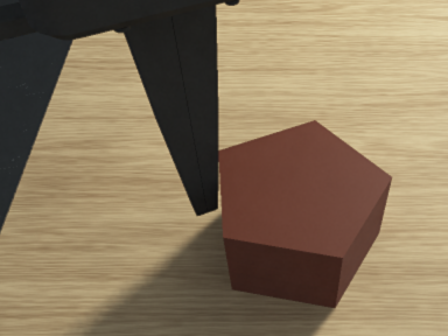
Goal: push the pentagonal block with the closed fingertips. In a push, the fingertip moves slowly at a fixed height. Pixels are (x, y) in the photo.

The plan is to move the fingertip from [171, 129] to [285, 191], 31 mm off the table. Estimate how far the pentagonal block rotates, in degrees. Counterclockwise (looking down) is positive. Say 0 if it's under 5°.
0
